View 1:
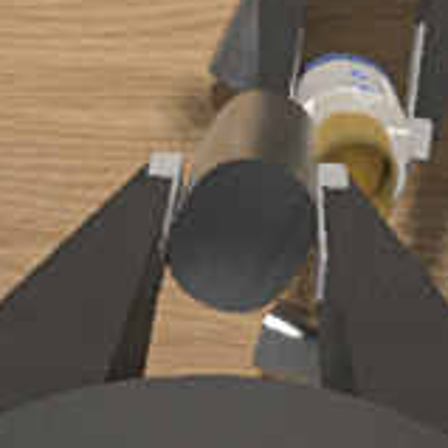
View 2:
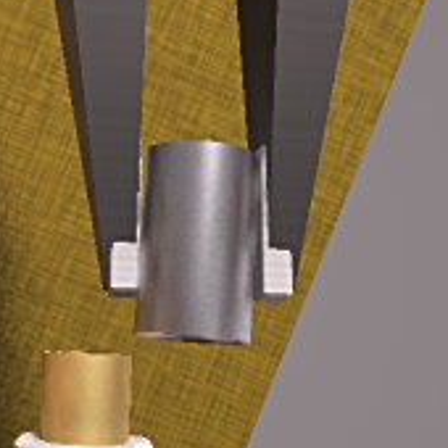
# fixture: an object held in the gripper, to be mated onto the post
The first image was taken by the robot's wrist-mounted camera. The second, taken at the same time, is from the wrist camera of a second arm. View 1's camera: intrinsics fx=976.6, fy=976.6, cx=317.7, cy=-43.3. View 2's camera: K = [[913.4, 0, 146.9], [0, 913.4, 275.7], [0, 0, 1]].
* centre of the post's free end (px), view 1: x=353, y=188
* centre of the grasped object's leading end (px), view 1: x=257, y=154
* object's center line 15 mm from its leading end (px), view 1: x=250, y=191
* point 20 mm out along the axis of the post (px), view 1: x=362, y=239
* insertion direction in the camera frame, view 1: [-0.03, -0.13, 0.99]
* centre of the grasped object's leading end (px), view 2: x=192, y=340
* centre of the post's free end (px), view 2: x=88, y=352
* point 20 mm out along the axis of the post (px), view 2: x=93, y=231
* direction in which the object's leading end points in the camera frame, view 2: [-0.07, 0.99, -0.10]
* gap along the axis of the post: 2.7 mm
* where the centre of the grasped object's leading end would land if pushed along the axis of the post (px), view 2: x=191, y=357
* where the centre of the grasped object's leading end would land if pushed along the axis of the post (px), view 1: x=257, y=148

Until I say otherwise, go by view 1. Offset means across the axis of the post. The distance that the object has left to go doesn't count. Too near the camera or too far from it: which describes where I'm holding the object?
Too near the camera.

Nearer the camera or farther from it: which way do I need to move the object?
Farther from it.

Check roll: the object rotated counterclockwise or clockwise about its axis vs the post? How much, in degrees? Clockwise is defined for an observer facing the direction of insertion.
20° clockwise

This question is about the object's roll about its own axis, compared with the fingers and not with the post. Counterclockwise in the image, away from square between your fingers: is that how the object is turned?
No

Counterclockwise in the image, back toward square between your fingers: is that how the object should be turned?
Yes

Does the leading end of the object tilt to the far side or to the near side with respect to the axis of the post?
near side

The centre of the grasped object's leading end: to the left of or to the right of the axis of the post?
left
